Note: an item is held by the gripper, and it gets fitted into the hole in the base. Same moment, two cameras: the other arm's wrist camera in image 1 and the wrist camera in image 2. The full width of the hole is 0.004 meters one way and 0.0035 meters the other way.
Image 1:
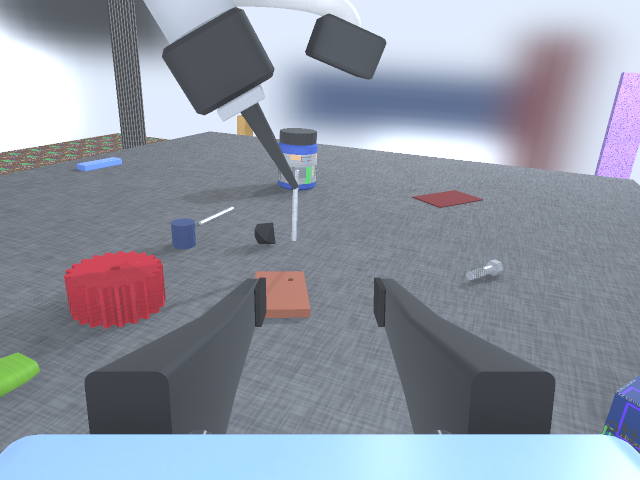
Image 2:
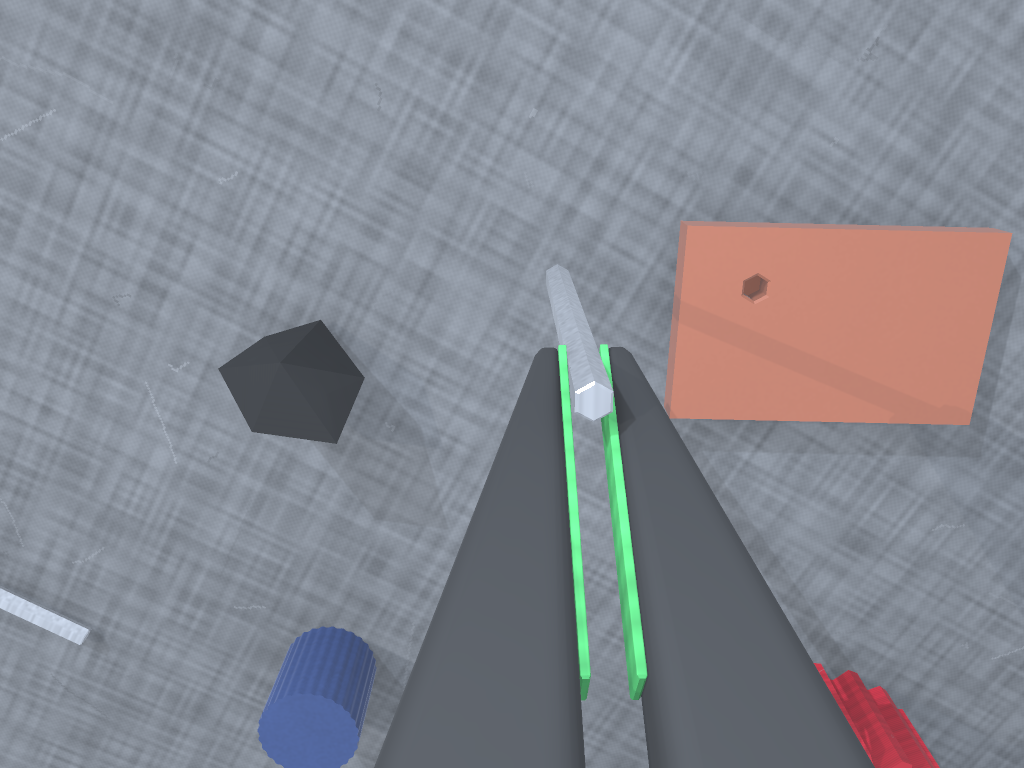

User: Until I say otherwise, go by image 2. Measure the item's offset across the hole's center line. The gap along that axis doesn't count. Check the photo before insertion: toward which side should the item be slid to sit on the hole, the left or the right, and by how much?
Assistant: The right, 30.9 mm

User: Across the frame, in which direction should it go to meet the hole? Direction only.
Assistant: right

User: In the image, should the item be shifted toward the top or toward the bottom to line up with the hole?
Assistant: Toward the bottom

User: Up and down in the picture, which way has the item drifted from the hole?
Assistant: Up

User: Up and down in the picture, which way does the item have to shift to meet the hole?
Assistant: Down
